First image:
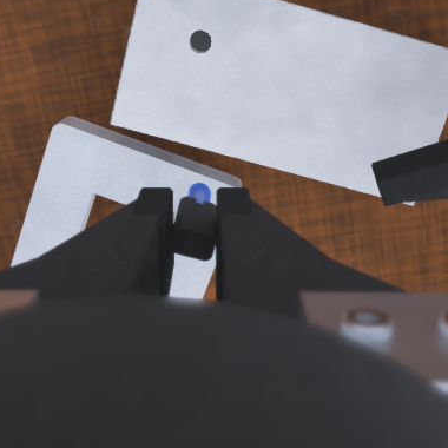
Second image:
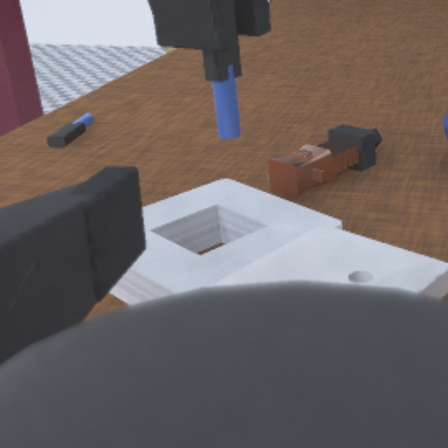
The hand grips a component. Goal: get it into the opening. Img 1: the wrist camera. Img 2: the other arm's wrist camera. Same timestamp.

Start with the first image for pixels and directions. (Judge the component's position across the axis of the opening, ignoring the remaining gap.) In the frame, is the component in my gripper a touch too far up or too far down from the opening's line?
down

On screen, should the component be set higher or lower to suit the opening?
higher

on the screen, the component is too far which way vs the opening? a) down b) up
a

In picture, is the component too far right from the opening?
Yes
